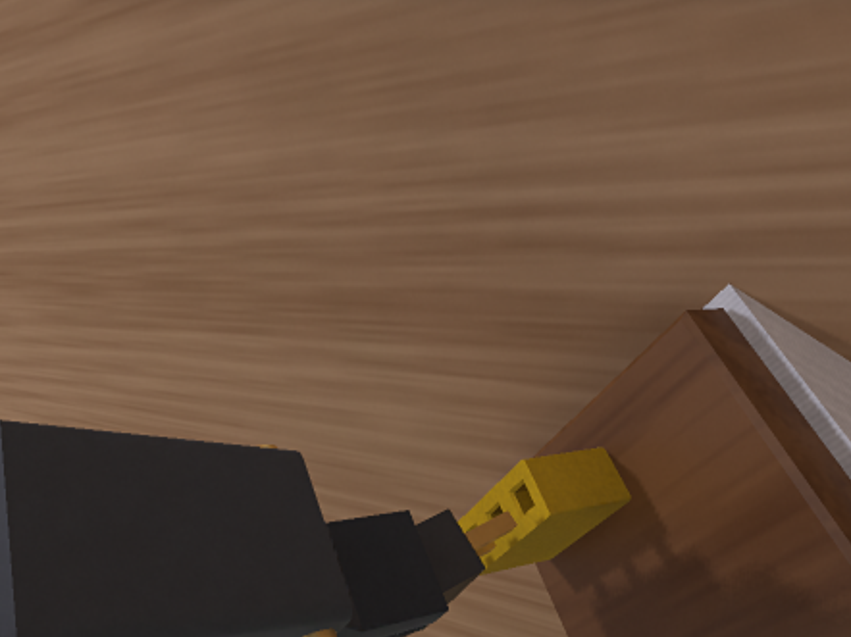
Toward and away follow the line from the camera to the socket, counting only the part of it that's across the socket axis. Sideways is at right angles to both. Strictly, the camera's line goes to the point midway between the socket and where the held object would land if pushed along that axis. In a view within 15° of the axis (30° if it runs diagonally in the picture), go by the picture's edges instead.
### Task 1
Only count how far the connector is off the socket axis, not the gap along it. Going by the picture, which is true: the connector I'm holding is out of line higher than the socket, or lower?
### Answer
lower
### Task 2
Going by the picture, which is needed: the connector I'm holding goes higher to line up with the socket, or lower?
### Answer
higher
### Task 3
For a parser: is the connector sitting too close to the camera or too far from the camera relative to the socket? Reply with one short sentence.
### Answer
It is too close to the camera.
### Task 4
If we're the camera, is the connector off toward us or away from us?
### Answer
toward us
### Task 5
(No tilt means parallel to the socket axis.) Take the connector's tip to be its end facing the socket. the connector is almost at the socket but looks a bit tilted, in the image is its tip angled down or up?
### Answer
its tip is angled up.
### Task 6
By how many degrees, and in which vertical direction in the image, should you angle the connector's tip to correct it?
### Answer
13.4° down
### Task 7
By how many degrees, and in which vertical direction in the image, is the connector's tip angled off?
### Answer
13.4° up
